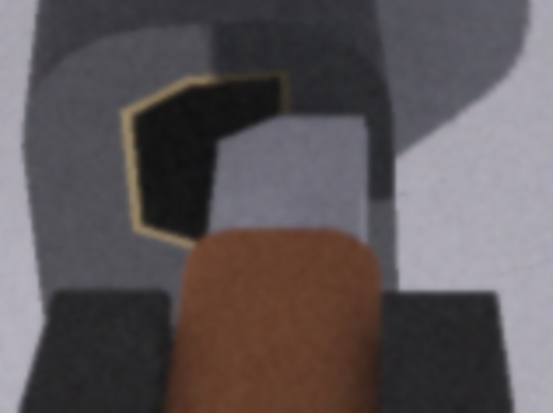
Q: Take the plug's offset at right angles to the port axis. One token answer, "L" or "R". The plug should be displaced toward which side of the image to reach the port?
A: L
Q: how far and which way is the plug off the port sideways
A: 6.5 mm right
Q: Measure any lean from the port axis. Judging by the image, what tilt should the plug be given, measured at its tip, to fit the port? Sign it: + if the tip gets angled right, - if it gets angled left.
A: -6°
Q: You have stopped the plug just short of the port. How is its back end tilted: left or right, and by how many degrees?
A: Left, 6°
